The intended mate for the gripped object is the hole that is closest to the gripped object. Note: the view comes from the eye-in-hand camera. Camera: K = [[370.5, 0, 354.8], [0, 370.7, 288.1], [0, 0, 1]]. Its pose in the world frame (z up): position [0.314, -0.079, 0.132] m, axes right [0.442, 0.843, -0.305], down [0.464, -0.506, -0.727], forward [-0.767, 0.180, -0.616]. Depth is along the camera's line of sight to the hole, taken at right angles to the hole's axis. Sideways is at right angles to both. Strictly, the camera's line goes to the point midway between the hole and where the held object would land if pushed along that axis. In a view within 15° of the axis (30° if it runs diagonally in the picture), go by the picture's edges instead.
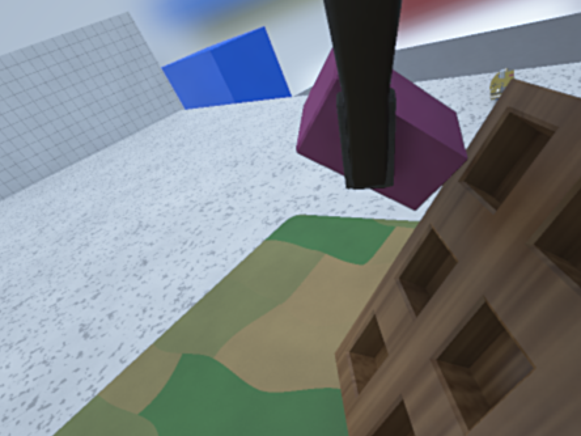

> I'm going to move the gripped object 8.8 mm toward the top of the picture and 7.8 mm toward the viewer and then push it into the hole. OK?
Not yet. Turn the gripped object 21° anticlockwise, as seen from its rear end. Then make that move, and push it straight in.

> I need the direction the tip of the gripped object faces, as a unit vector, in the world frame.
[0.20, 0.65, -0.74]

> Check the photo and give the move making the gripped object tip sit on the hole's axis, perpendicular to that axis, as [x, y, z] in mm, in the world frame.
[8.8, 4.3, 6.5]

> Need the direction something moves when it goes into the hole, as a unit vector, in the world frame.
[0.21, 0.67, -0.72]

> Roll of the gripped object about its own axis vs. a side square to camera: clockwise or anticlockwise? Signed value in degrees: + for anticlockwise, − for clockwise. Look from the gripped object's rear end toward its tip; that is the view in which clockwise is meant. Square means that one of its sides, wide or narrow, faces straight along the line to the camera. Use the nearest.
-27

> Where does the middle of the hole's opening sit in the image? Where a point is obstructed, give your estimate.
[500, 158]

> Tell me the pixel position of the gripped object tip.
[437, 163]

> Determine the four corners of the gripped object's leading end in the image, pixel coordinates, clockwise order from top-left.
[456, 115], [467, 160], [417, 209], [413, 165]

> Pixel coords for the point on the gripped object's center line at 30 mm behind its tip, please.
[343, 109]

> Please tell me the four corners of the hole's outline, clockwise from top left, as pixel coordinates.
[507, 110], [553, 130], [494, 210], [461, 179]

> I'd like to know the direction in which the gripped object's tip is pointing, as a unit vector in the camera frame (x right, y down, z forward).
[0.86, 0.30, 0.41]

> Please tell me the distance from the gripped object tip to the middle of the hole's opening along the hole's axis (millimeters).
11.7 mm

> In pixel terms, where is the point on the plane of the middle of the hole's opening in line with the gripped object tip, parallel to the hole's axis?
[468, 180]

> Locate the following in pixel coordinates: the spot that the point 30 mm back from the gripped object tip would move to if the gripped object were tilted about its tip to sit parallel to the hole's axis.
[342, 112]
